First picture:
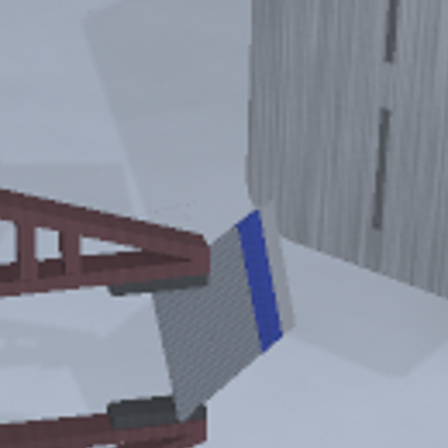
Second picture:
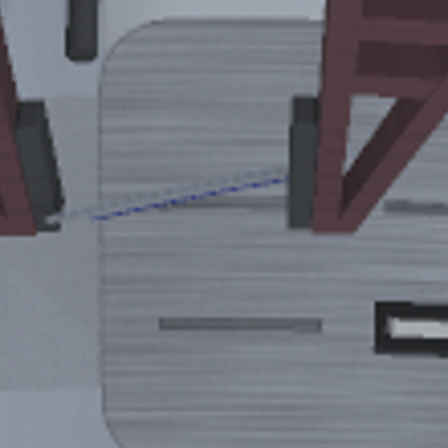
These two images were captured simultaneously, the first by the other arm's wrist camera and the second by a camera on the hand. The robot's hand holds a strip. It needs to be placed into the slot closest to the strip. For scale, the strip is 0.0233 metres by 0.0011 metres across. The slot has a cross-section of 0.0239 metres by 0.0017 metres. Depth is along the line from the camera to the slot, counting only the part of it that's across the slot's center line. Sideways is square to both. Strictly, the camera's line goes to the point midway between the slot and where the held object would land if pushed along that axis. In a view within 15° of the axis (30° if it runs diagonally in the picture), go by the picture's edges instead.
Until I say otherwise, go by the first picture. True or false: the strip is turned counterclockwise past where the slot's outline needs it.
True
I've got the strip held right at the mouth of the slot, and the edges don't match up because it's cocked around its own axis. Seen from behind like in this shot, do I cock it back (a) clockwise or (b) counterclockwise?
a
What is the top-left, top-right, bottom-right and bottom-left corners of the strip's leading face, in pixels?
(267,199), (273,200), (295,325), (290,324)
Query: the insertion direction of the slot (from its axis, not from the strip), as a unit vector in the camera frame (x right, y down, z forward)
[0.70, -0.36, 0.62]
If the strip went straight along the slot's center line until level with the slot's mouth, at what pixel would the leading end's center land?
(377,196)
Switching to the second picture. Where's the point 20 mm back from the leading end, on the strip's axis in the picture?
(179,193)
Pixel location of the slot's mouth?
(242,202)
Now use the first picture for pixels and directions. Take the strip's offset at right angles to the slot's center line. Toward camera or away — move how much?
3.9 mm toward the camera.
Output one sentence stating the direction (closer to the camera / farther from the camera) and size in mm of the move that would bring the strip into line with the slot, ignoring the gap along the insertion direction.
Move it 3.9 mm closer to the camera.
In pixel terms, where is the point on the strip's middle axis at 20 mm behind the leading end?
(212,319)
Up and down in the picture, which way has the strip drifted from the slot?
Down
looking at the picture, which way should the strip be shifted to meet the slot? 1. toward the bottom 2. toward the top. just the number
2
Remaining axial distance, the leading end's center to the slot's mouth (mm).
29.9 mm
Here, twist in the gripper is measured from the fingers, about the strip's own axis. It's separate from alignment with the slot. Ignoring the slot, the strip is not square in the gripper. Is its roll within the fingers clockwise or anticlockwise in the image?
Anticlockwise
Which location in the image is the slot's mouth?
(380,170)
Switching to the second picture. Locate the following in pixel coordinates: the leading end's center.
(196,194)
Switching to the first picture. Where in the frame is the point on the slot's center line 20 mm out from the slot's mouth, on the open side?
(317,213)
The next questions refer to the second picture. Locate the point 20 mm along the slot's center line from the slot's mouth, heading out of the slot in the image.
(240,198)
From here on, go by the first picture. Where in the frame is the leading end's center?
(281,263)
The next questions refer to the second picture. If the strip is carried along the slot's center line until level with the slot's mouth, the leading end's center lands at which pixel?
(206,201)
